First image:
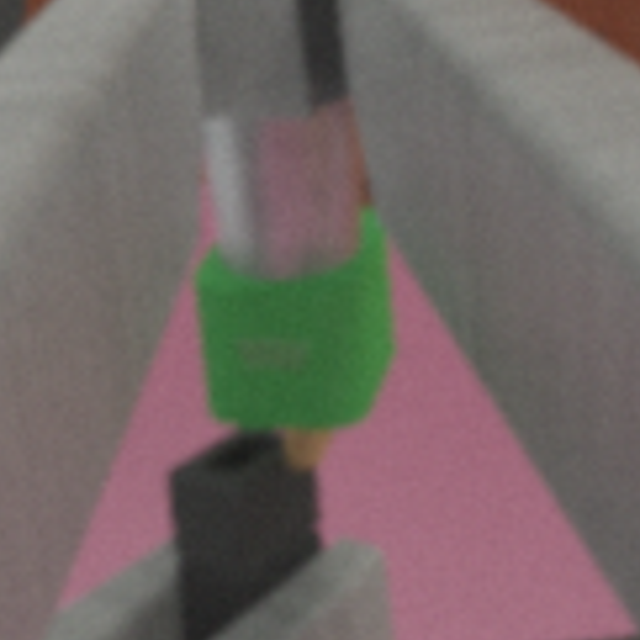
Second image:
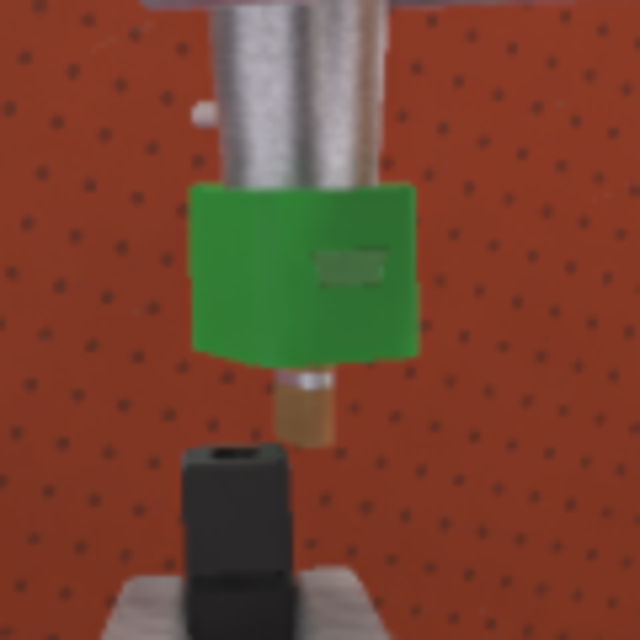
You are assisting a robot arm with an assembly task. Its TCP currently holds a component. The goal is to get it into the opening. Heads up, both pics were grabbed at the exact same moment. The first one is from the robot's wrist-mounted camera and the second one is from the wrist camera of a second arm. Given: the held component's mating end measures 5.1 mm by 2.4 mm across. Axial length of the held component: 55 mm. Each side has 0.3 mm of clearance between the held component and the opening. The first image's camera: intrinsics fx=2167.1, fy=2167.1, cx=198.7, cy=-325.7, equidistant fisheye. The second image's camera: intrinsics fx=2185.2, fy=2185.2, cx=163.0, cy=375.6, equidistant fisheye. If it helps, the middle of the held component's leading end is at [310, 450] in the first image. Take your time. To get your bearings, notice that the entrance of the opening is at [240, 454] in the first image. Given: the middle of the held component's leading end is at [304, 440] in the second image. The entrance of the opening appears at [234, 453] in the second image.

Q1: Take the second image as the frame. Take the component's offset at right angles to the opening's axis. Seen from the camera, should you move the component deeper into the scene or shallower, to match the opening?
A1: Shallower

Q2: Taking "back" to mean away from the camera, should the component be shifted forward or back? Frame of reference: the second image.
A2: forward

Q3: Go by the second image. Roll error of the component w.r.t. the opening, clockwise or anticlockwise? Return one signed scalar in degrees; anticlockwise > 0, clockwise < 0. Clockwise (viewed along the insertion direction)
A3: 22.9

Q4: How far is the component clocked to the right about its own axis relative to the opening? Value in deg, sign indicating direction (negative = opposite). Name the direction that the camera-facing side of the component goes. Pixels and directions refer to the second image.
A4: 22.9

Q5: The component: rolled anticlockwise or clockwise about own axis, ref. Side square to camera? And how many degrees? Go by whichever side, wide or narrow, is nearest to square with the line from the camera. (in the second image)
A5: Unclear from this view: somewhere between 8.0° anticlockwise and 38.0° anticlockwise. I'd look again from closer, or from another side.

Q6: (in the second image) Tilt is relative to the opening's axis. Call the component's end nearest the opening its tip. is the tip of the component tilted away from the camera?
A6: yes

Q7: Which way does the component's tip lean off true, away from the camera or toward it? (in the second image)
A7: Away
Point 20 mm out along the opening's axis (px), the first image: [215, 180]
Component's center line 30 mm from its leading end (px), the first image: [270, 35]
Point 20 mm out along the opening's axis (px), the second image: [218, 115]
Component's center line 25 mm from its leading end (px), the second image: [296, 24]
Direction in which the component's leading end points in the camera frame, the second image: [0.02, 0.99, 0.13]
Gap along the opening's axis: 0 mm
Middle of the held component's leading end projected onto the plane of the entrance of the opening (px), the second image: [304, 445]
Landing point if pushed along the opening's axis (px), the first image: [311, 454]
